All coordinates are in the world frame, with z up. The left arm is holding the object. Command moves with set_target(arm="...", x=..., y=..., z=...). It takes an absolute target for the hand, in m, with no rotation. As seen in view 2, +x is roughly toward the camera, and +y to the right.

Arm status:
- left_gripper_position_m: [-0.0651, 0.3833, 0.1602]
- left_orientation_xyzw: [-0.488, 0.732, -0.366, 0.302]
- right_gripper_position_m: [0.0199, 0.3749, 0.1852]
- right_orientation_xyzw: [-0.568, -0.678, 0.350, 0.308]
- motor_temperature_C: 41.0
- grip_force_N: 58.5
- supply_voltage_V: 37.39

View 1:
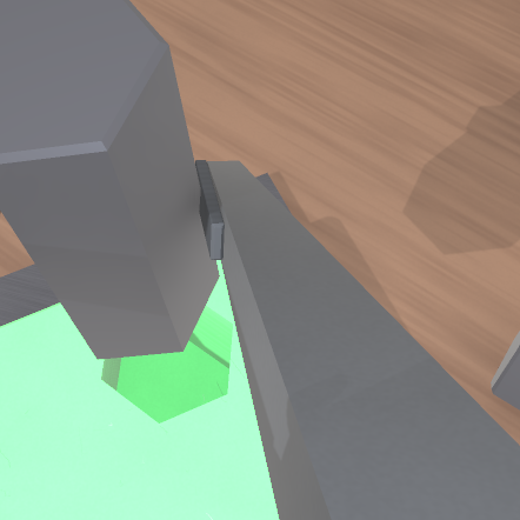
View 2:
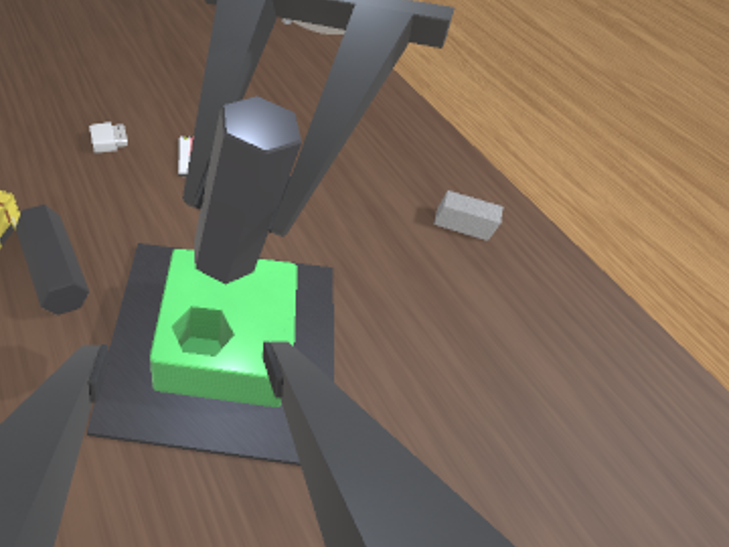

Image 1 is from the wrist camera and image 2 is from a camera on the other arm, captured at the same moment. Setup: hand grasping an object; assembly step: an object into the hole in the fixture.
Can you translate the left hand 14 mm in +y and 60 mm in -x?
set_target(arm="left", x=-0.1251, y=0.3973, z=0.1602)
